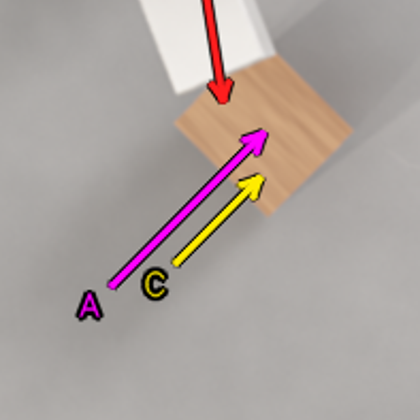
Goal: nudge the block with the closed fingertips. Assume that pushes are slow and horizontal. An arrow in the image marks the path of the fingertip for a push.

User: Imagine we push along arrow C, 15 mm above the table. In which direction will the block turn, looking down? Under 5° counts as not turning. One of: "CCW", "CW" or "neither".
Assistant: CCW
